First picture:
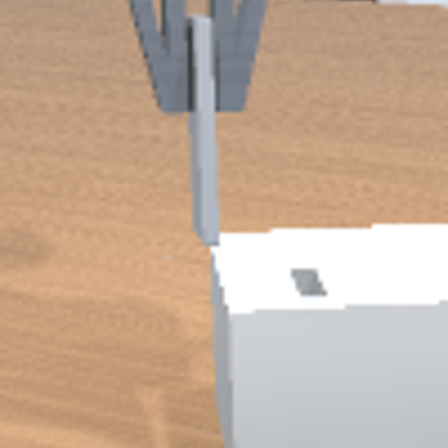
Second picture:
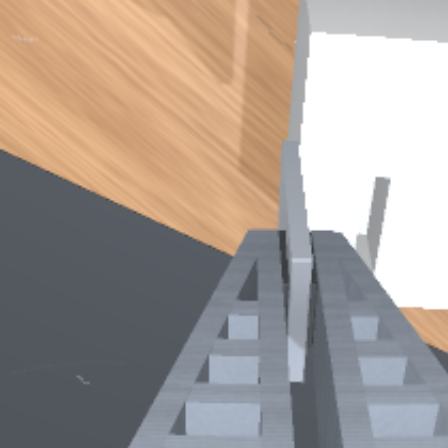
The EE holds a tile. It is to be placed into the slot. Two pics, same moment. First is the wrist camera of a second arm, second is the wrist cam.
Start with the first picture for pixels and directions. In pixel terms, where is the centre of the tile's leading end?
(206, 237)
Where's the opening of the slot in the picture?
(308, 280)
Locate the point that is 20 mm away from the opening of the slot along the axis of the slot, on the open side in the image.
(305, 160)
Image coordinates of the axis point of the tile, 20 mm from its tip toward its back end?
(201, 117)
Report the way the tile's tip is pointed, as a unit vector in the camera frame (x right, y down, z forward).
[0.02, 0.97, 0.23]
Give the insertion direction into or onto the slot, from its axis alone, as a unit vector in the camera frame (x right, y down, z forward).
[0.02, 0.95, 0.31]
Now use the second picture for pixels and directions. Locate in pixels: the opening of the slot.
(370, 230)
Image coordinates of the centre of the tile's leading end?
(287, 195)
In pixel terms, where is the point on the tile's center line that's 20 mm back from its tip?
(292, 259)
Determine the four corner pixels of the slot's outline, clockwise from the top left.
(366, 178), (391, 179), (374, 278), (350, 277)
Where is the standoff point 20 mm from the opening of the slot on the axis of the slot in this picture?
(382, 301)
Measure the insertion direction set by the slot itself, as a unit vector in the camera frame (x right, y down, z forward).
[0.02, -0.56, 0.83]
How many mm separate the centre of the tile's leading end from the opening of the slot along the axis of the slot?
5.7 mm
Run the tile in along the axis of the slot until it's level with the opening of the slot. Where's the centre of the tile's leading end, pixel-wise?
(286, 177)
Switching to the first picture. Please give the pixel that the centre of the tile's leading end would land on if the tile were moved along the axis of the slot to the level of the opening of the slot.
(207, 270)
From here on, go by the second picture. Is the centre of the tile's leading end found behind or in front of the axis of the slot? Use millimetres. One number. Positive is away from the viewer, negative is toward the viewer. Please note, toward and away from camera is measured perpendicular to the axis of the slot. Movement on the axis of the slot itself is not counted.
-13.3
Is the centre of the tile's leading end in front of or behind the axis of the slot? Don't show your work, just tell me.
in front
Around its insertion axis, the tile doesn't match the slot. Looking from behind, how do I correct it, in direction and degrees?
Clockwise by 2°
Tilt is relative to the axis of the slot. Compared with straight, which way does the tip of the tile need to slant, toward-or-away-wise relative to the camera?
Toward the camera
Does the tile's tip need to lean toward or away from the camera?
It needs to lean toward the camera.
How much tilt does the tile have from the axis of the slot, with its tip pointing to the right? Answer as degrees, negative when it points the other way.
-1
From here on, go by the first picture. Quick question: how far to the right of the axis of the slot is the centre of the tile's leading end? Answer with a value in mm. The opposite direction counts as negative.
-16.8
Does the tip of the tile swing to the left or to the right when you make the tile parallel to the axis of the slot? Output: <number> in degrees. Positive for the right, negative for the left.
0
